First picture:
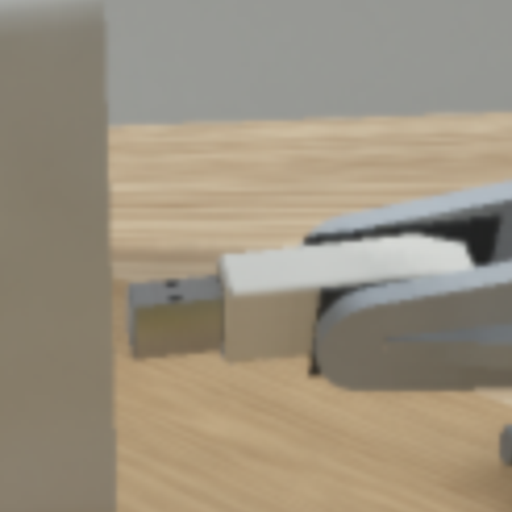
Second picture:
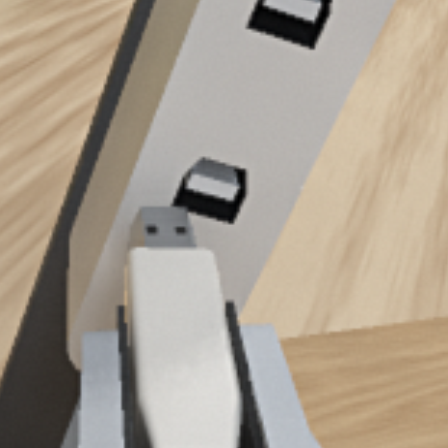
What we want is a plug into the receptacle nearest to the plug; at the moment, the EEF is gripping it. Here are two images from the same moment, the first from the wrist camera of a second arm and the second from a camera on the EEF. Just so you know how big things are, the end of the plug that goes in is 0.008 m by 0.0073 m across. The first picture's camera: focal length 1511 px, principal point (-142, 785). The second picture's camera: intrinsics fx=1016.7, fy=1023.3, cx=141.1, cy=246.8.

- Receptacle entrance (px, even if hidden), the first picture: (104, 265)
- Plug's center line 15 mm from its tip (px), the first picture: (243, 308)
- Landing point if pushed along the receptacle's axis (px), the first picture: (109, 321)
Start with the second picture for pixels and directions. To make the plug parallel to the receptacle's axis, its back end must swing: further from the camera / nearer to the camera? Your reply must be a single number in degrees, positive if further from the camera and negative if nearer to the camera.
0.0
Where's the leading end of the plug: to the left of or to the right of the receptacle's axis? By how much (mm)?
7.4 mm left
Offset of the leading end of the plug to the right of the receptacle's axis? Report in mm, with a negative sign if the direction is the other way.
-7.4
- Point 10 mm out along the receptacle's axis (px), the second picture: (222, 232)
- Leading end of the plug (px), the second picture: (161, 230)
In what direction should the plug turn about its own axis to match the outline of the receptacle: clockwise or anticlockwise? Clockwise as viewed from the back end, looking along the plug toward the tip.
Clockwise
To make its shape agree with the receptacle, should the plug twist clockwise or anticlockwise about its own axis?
Clockwise
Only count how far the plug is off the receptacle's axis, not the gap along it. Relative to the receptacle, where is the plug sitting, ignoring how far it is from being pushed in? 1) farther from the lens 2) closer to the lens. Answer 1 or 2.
1
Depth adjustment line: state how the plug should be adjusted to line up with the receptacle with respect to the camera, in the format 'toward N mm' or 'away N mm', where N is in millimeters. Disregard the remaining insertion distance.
toward 2.9 mm
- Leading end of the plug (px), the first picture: (129, 319)
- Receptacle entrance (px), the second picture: (213, 190)
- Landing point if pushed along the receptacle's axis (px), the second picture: (159, 219)
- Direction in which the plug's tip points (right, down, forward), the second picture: [-0.05, -0.55, 0.83]
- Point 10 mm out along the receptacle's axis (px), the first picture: (179, 257)
